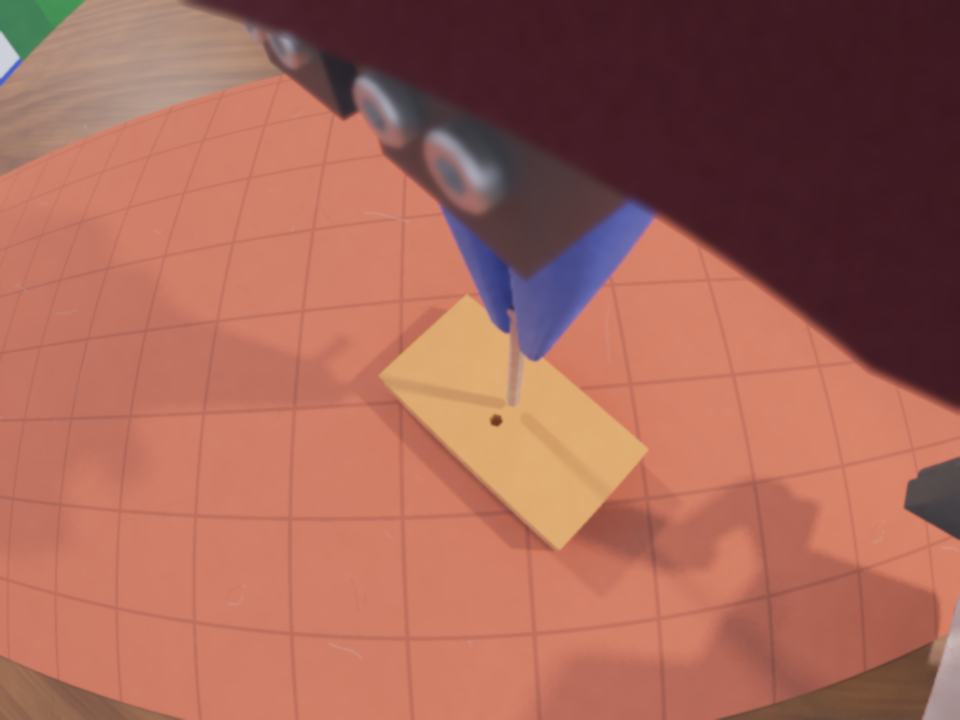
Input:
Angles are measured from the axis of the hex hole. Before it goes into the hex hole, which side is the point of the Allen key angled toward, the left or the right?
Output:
It's angled toward the left.

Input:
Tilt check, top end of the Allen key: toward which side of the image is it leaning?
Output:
Right

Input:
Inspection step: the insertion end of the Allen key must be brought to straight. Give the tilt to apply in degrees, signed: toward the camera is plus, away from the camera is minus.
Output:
-2°

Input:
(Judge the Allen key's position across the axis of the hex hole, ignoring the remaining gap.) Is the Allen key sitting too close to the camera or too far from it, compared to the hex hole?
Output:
Too far

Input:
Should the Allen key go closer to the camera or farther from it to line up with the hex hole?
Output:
Closer

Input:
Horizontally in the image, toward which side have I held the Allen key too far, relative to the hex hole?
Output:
The right.

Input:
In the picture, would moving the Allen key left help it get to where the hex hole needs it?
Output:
Yes
